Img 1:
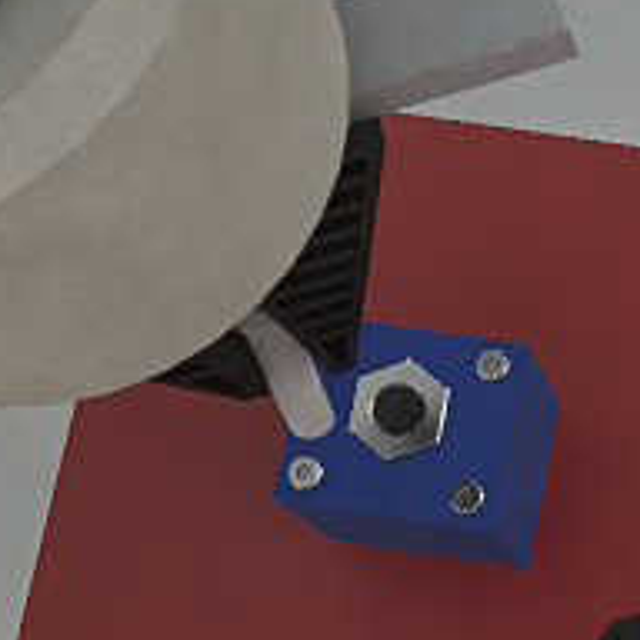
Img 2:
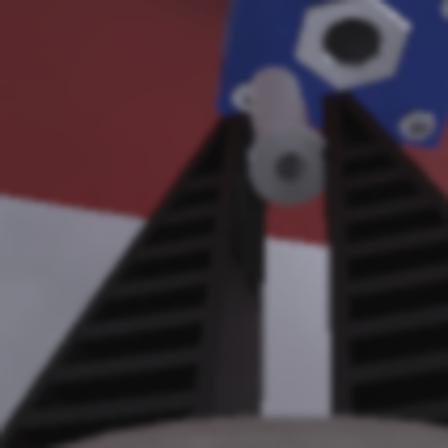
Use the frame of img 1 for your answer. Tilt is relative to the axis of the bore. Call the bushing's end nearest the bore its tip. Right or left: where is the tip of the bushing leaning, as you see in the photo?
left
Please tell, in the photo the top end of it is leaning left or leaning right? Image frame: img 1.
right
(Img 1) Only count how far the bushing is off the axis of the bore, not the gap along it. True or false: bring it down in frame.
False
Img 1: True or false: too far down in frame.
True
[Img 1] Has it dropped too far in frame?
Yes
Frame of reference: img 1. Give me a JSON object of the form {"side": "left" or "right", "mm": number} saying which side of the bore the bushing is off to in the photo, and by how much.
{"side": "left", "mm": 13}
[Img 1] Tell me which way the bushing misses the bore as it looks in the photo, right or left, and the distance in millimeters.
Left, 13 millimeters
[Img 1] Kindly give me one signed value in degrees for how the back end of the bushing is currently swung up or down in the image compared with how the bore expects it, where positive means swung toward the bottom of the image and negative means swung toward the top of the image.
-17°
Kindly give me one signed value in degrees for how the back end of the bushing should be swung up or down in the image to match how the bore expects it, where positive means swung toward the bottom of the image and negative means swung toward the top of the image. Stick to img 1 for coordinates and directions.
+17°
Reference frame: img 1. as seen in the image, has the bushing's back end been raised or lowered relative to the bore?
it's been raised.
